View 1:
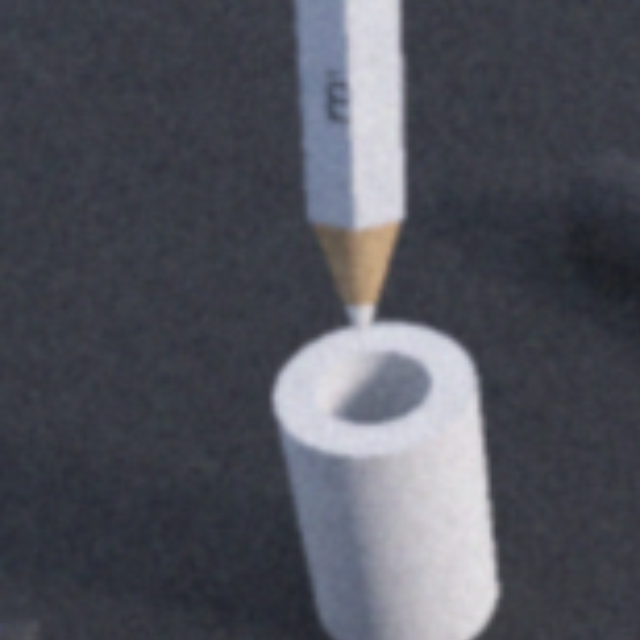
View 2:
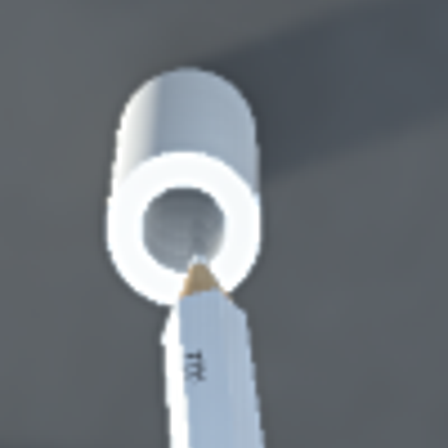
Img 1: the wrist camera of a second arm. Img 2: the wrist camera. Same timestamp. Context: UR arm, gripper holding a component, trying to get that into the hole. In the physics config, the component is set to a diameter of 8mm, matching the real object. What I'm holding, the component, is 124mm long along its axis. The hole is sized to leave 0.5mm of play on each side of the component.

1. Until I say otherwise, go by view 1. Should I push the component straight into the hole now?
No. Swing the component's tail end 6 deg to the left and 12 deg toward the viewer, pivoting on its leading end. Shift the component 2 mm toward the viewer. Then slide it straight in.
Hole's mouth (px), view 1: [374, 386]
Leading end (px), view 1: [360, 329]
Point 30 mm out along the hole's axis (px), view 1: [321, 44]
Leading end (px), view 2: [197, 256]
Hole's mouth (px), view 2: [183, 229]
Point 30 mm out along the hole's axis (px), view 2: [177, 376]
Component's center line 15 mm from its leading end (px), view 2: [208, 361]
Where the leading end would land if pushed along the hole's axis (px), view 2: [198, 237]
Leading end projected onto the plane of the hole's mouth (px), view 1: [367, 374]
